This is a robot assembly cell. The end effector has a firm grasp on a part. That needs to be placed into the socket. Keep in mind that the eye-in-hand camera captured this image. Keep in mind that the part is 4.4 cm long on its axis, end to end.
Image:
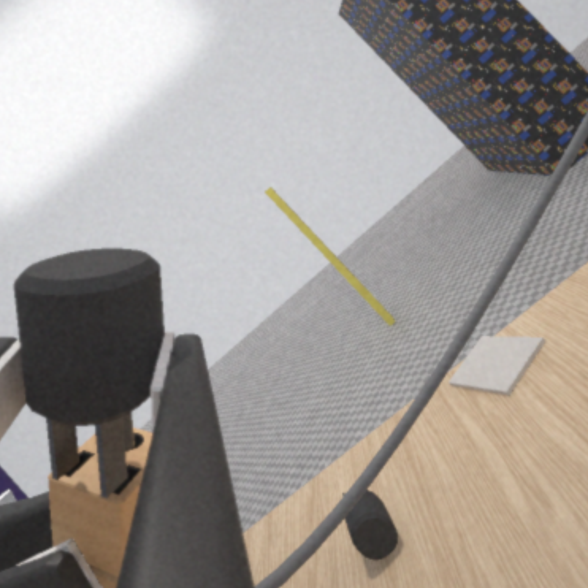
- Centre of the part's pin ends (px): (106, 464)
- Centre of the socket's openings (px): (114, 456)
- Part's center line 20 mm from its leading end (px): (98, 375)
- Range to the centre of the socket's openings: 12.9 cm
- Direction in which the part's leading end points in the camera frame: [0.05, 0.99, 0.13]
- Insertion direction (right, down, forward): [0.01, 0.99, 0.16]
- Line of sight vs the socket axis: 54 degrees
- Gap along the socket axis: 3.2 mm
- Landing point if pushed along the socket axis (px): (107, 477)

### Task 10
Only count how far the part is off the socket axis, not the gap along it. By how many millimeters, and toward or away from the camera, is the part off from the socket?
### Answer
6.5 mm toward the camera.

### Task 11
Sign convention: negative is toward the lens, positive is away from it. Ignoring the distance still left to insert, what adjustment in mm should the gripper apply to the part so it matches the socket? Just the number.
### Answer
6.5

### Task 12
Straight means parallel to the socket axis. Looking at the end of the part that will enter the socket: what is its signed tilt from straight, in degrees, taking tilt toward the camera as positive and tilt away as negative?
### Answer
2°

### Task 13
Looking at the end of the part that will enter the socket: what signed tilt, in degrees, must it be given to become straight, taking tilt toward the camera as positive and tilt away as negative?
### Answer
-2°
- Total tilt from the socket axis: 2 degrees
